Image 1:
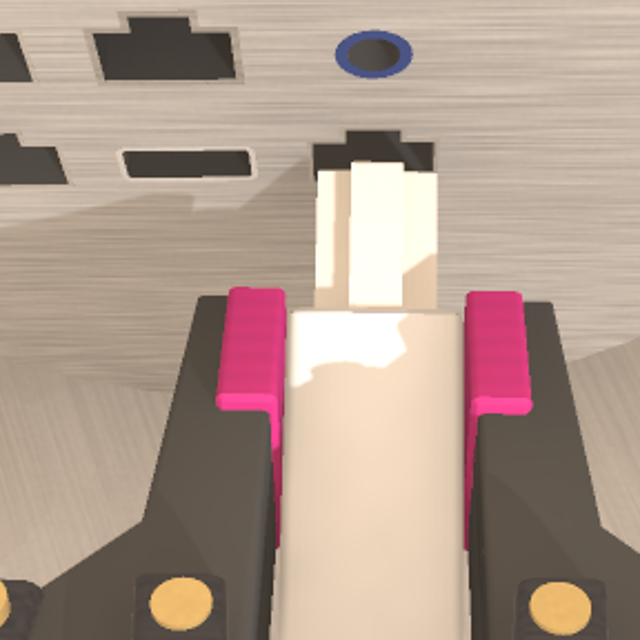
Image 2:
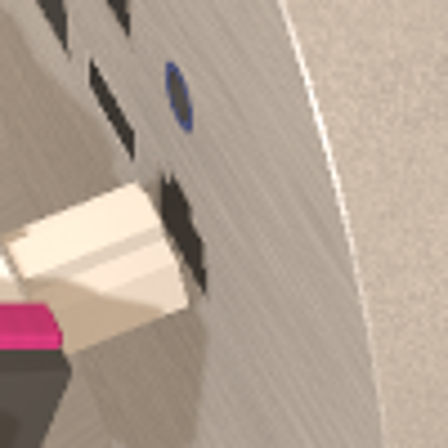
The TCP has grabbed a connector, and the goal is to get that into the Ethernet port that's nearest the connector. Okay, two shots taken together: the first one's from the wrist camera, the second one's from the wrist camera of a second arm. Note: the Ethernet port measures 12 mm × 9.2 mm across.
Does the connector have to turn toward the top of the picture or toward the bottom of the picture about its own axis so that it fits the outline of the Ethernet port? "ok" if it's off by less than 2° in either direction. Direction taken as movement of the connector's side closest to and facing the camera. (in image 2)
ok

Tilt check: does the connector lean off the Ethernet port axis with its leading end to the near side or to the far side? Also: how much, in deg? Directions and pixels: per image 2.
8° to the near side

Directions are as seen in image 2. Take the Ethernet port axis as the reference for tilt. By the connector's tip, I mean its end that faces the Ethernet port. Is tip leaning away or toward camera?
toward

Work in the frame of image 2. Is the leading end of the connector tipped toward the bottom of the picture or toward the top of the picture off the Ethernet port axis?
Up

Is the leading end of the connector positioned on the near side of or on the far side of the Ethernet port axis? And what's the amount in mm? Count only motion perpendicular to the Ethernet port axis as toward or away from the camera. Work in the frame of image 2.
0 mm
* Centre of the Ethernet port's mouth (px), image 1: (373, 161)
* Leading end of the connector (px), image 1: (377, 182)
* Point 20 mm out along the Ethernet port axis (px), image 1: (377, 342)
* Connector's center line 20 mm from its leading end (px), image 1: (374, 376)
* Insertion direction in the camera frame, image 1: [-0.02, -0.92, 0.39]
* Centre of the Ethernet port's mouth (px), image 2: (181, 229)
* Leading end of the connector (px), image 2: (164, 242)
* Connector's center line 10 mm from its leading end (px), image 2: (70, 280)
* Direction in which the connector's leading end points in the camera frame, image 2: [0.92, -0.39, 0.09]
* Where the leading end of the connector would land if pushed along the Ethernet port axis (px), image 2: (183, 237)
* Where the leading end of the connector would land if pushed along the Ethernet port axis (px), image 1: (376, 165)
